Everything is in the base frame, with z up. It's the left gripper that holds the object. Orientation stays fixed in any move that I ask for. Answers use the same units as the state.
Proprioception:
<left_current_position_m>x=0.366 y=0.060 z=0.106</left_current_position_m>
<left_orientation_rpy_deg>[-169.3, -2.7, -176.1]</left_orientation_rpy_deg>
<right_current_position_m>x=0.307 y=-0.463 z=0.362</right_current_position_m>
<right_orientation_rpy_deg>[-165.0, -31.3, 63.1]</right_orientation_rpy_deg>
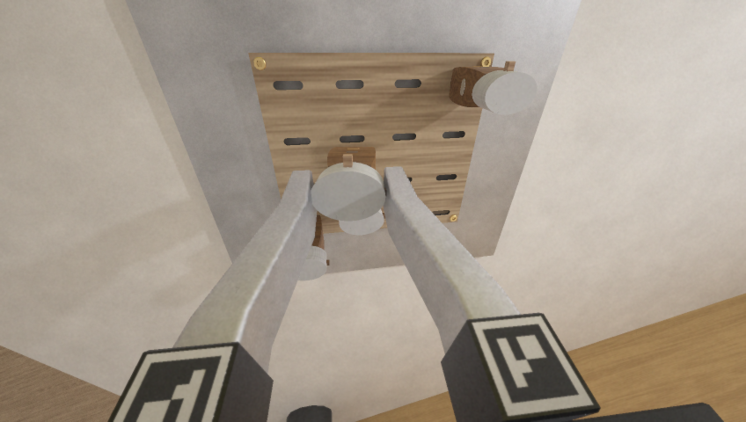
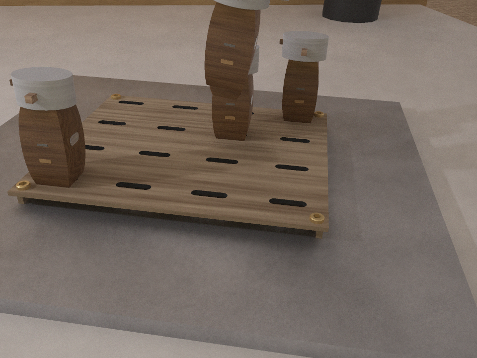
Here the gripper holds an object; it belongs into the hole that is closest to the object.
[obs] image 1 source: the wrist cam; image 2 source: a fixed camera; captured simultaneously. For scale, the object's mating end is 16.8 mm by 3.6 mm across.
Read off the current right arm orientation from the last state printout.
[-165.0, -31.3, 63.1]

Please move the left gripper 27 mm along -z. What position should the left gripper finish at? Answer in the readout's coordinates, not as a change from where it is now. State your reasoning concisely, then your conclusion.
Now at x=0.366 y=0.060 z=0.106
Move by x=0.000 y=0.000 z=-0.027
x: 0.366 + 0.000 = 0.366
y: 0.060 + 0.000 = 0.060
z: 0.106 - 0.027 = 0.079
So: x=0.366 y=0.060 z=0.079
